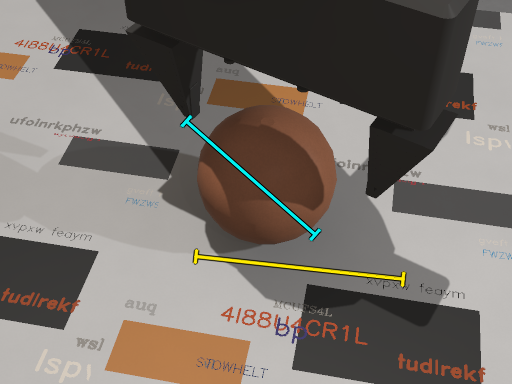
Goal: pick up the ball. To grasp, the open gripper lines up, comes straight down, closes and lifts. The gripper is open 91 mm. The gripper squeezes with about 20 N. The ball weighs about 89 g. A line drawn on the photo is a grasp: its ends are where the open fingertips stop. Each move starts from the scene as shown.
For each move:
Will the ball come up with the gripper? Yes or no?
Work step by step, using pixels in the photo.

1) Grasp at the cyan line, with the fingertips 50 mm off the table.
Open fingertips: (186, 121) and (315, 234)
Way in: clear.
The fingers overlap it by 12 mm from their tips.
They meet a corner or a slope.
That's too steep for friction to hold.
Answer: No

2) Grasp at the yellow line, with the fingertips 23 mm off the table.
Open fingertips: (195, 256) and (403, 279)
Way in: clear.
Between the pads: nothing. They close 10 mm to the side of it.
Answer: No
